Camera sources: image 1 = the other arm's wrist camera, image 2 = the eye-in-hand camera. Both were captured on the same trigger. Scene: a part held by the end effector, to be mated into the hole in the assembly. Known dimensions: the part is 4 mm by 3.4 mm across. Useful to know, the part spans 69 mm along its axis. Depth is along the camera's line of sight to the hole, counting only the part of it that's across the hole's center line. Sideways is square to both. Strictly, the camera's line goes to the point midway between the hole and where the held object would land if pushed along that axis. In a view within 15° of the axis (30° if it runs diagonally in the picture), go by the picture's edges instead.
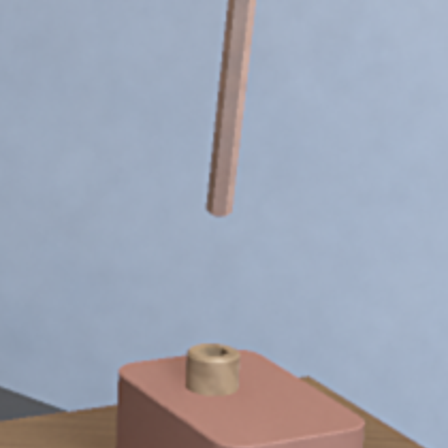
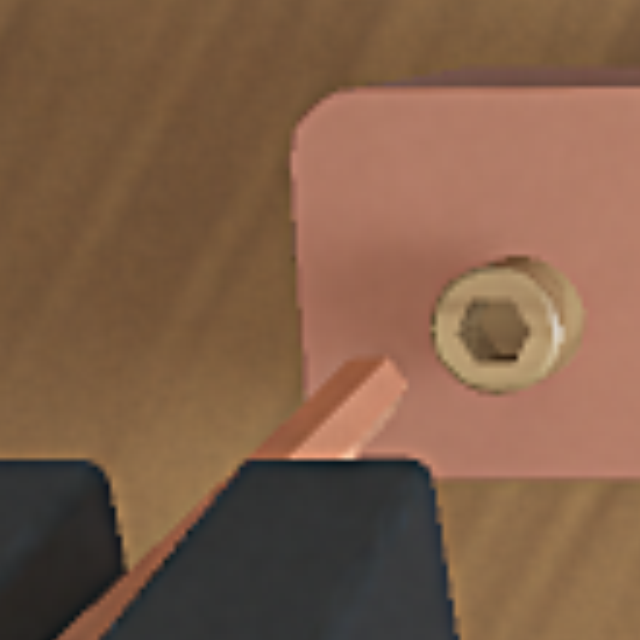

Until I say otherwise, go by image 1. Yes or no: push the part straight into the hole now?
No. Swing the part's rear end 3° left and 9° away from the camera, pivoting on its tip. Then push it straight in.
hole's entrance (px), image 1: [213, 351]
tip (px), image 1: [218, 212]
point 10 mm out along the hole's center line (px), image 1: [216, 289]
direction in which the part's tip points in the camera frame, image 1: [-0.14, 0.84, 0.52]
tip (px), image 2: [372, 386]
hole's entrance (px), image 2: [493, 331]
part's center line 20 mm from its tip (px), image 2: [307, 453]
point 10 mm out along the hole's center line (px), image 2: [442, 353]
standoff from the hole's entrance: 22.0 mm
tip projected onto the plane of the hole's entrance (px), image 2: [491, 335]
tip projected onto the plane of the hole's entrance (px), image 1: [211, 351]

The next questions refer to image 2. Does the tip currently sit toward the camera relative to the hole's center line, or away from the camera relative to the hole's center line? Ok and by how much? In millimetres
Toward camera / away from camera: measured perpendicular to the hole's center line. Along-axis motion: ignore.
away, 0.2 mm
